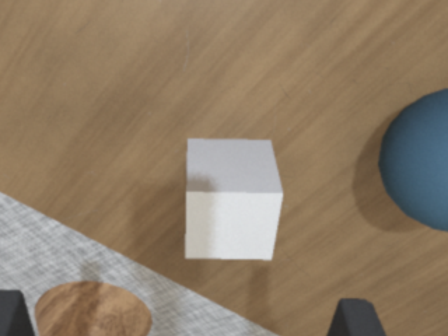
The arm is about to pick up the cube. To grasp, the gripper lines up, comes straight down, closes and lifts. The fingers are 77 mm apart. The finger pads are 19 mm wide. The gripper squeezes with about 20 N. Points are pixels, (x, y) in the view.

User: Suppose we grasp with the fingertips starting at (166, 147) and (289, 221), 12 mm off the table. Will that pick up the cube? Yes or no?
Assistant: Yes
